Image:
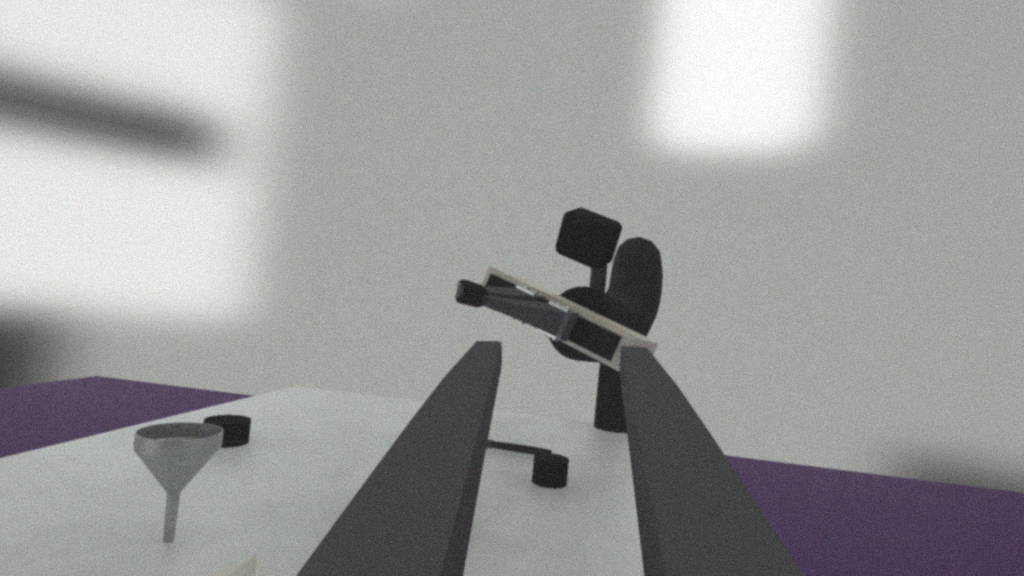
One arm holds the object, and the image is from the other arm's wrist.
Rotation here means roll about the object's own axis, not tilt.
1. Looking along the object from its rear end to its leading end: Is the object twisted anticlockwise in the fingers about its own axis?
no
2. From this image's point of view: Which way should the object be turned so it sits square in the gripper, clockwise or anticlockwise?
clockwise
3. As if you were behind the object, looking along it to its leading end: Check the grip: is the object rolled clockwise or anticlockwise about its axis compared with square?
clockwise
